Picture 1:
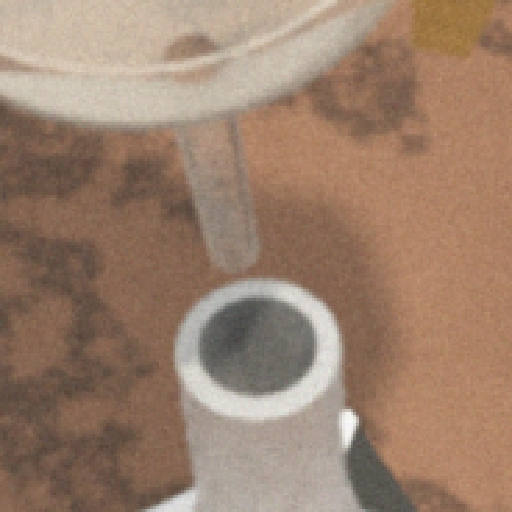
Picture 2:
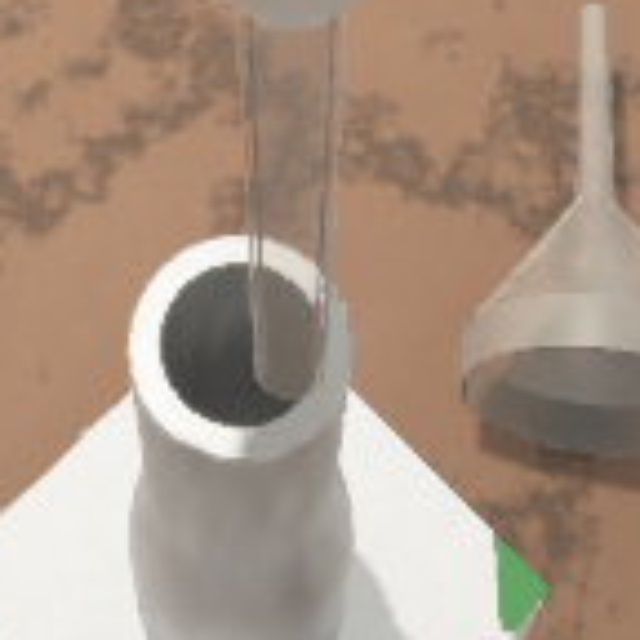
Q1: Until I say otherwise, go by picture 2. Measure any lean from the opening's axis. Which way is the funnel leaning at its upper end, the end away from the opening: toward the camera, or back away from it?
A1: Back away from it

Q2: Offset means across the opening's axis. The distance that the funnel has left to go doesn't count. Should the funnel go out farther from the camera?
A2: Yes

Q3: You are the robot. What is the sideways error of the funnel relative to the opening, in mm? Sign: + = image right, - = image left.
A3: +4.8 mm

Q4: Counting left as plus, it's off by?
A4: -4.8 mm
